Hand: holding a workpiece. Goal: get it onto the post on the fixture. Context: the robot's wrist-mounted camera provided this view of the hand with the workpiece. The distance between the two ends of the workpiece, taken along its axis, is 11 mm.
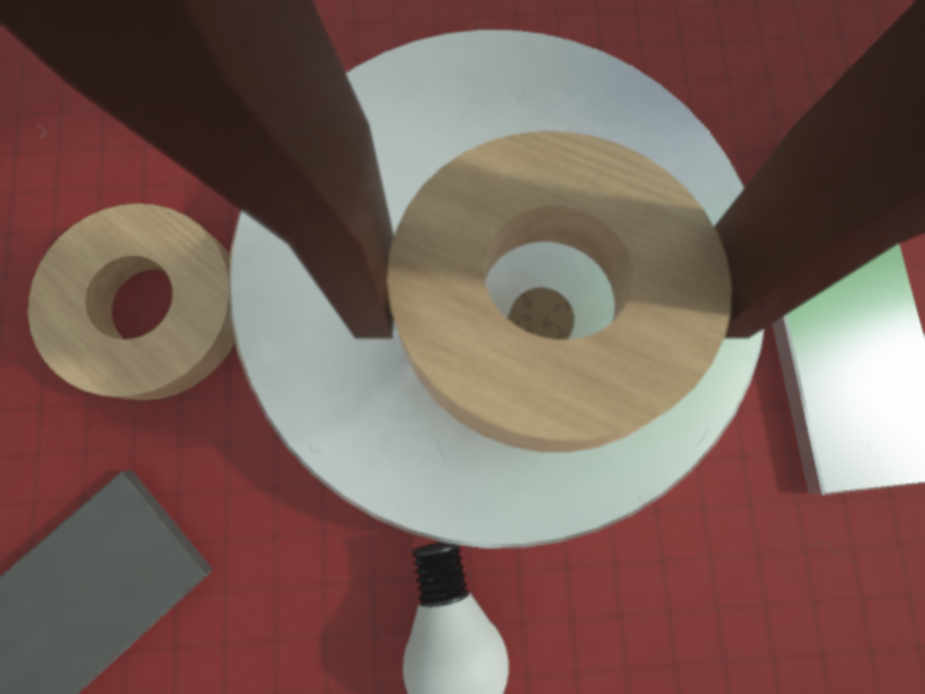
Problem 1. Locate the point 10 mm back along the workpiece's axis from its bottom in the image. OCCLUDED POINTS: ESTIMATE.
[557, 273]
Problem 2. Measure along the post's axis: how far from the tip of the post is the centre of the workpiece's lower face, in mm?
12.7 mm
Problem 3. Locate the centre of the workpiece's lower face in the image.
[547, 300]
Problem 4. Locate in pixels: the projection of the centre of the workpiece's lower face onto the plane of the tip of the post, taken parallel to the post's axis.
[537, 317]
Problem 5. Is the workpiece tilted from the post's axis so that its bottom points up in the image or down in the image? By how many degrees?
Down, 9°
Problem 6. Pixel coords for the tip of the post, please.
[541, 318]
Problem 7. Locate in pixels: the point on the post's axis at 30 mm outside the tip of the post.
[574, 268]
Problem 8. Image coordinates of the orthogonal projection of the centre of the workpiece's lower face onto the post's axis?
[553, 301]
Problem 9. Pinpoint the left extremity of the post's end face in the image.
[509, 318]
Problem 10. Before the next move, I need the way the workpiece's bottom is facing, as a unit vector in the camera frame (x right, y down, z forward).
[0.00, 0.33, 0.94]
